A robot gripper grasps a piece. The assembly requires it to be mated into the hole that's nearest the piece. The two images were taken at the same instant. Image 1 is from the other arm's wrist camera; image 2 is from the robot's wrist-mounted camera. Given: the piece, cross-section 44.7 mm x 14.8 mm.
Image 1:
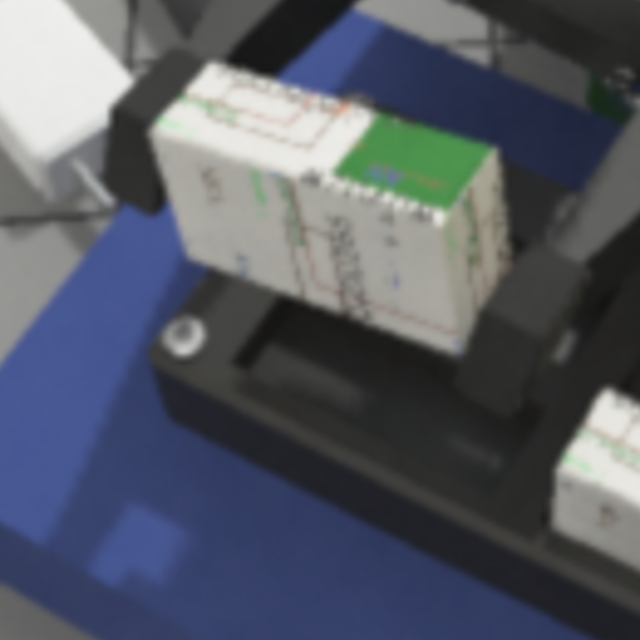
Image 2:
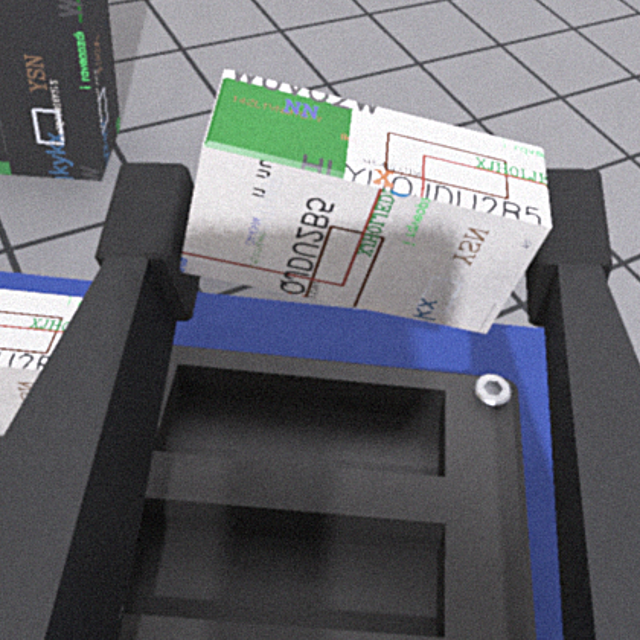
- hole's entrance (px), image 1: (386, 385)
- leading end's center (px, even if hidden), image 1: (347, 270)
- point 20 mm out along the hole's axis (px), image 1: (380, 318)
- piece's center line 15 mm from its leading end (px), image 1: (330, 194)
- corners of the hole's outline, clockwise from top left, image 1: (288, 281), (547, 408), (492, 497), (229, 363)
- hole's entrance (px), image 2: (307, 418)
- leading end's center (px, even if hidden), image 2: (341, 266)
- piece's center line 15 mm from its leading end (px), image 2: (367, 199)
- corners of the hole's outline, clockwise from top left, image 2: (177, 363), (445, 390), (445, 477), (152, 450)
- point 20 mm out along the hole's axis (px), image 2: (313, 342)
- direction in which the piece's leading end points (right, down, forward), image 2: [-0.30, 0.67, 0.68]
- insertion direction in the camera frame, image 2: [-0.14, 0.76, 0.63]
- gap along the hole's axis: 34.3 mm
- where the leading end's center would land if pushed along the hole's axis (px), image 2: (326, 405)
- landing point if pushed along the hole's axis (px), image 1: (360, 392)

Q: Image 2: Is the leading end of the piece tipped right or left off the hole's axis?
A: left

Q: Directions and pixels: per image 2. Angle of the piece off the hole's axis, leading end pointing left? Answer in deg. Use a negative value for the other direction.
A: 10

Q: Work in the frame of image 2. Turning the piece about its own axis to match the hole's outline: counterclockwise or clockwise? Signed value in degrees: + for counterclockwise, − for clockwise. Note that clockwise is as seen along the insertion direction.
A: -1

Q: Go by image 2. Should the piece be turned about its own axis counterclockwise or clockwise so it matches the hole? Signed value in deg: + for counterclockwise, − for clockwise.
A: -1

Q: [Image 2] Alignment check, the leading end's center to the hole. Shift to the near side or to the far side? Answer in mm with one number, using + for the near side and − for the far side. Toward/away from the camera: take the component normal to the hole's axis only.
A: 2.9

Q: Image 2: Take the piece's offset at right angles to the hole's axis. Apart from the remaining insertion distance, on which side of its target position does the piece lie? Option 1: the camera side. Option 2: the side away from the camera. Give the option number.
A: 2

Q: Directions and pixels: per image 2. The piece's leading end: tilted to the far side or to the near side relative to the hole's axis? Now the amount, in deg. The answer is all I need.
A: 5 degrees to the far side

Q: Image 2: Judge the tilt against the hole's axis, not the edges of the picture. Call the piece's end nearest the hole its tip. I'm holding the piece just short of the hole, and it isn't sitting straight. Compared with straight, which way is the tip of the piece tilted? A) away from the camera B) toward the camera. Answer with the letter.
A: A

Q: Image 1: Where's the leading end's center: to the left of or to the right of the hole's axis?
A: left

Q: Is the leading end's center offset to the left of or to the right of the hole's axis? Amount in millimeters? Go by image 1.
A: 4.2 mm left
